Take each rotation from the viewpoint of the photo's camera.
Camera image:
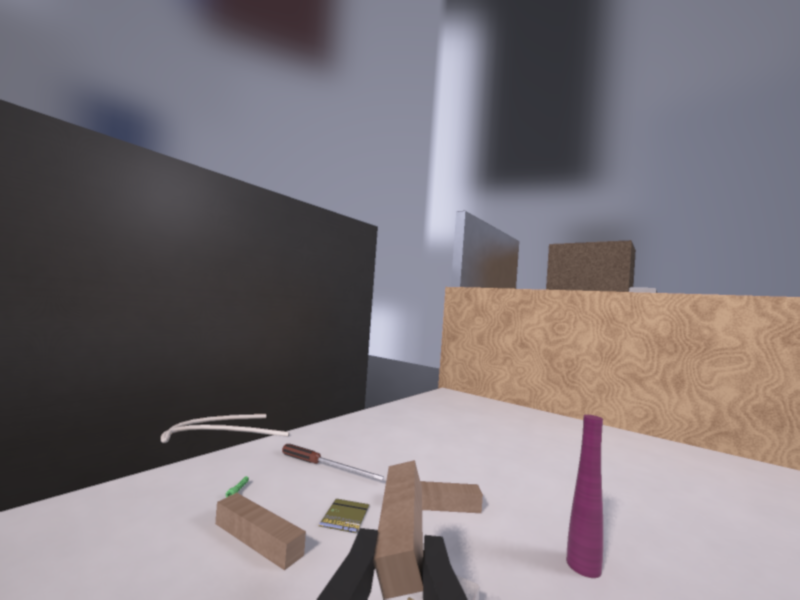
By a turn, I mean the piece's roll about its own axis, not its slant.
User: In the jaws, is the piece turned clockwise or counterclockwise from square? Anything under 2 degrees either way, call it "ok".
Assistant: Counterclockwise

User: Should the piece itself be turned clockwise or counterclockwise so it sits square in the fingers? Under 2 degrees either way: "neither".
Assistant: Clockwise

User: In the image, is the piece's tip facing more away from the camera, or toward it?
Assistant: Away
